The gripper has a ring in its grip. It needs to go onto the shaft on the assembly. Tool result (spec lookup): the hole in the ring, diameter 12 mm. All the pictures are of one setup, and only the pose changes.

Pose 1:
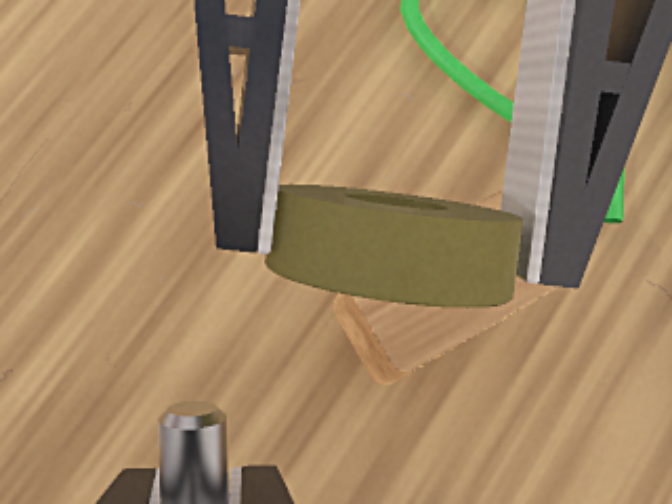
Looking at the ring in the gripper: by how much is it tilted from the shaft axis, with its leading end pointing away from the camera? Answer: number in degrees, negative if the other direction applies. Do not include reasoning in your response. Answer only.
-1
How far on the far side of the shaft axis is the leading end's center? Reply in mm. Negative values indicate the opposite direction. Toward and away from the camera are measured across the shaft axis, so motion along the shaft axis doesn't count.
-5.9
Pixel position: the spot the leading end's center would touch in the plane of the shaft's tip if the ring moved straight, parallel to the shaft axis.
(389, 420)

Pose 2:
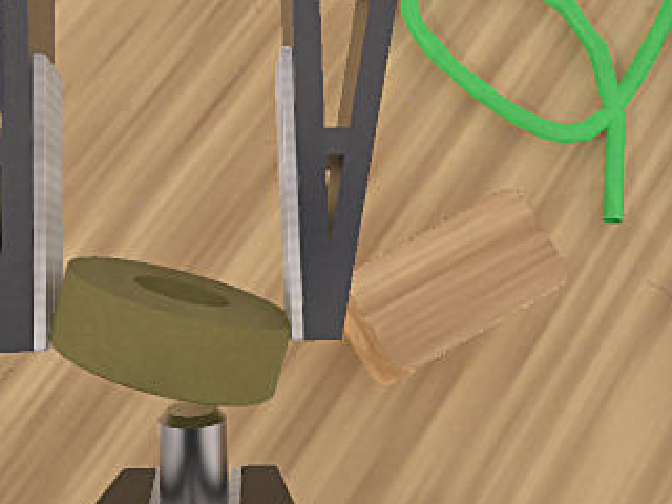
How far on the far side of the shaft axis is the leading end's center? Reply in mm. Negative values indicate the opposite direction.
+0.5
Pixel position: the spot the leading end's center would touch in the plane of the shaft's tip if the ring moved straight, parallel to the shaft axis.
(164, 408)

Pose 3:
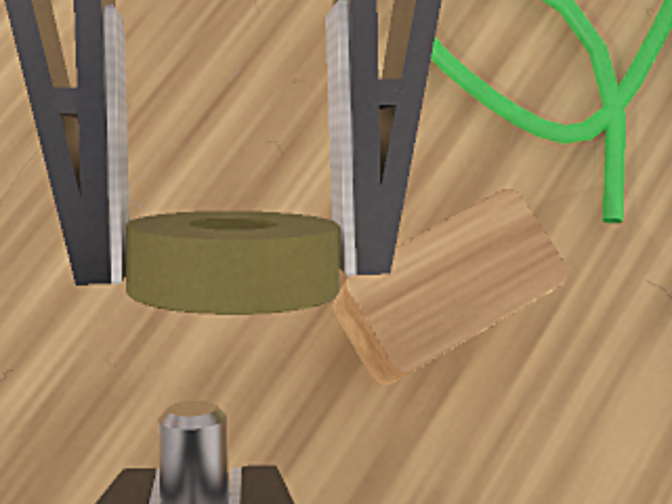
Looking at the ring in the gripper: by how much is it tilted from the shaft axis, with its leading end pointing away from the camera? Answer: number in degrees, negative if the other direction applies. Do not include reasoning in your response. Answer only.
0
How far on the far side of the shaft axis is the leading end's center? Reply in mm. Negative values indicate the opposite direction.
+11.4
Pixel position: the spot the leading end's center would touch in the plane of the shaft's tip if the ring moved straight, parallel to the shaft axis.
(235, 379)

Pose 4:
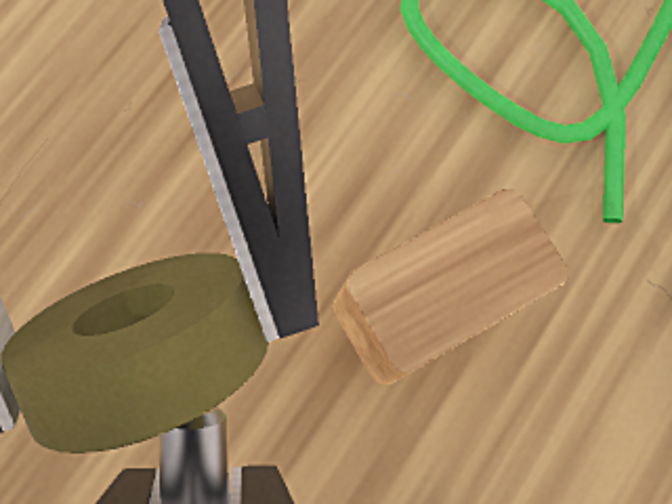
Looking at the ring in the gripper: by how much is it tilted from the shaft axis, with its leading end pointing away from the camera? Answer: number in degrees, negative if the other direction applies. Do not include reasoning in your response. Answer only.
+8
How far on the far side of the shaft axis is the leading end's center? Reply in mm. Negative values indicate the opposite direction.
-7.8
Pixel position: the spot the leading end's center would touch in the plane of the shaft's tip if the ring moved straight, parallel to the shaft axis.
(152, 432)

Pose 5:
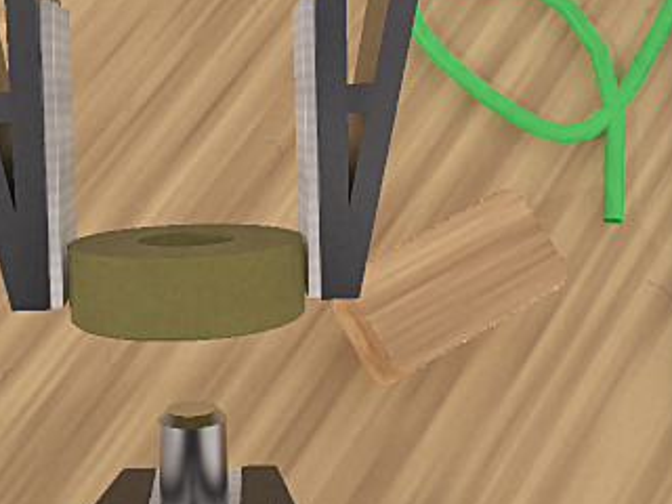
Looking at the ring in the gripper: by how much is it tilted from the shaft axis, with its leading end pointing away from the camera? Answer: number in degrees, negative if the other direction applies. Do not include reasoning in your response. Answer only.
0
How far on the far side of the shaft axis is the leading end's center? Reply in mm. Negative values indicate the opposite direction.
0.0
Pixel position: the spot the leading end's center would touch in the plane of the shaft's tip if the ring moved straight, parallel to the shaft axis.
(191, 408)
